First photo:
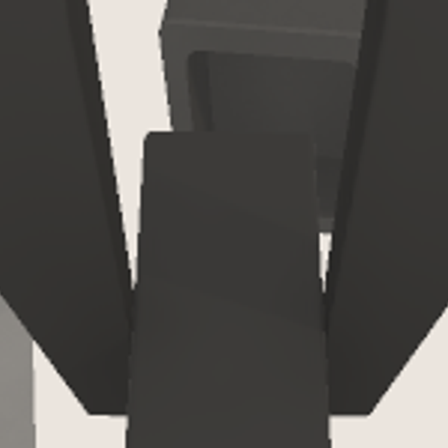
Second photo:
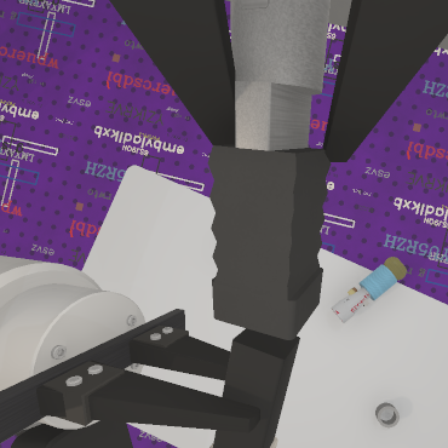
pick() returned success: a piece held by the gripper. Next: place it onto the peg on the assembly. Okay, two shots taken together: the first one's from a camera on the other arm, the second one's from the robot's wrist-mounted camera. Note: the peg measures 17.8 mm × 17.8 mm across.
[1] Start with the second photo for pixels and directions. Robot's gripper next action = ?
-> Swing the piece's tail end 9° right and 8° farther from the camera, pivoting on its leading end. Twist it 3° counterclockwise, as seen from its tail end. Shift the piece 1.5 mm right and 4.9 mm farther from the camera. Then guide it straight on.
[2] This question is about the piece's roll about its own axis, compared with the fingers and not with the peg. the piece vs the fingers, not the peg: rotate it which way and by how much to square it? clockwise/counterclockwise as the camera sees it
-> counterclockwise, 23°
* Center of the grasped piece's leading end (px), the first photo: (272,141)
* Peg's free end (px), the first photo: (229,214)
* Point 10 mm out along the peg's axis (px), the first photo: (229,154)
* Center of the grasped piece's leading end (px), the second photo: (269,309)
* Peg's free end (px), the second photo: (268,338)
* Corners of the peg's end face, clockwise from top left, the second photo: (231,340), (254,321), (301,337), (284,360)
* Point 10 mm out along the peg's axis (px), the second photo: (274,311)
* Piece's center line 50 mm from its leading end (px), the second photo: (276,124)
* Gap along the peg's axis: 12.2 mm
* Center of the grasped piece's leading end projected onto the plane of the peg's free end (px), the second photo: (261,344)
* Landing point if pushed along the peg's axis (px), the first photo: (274,213)
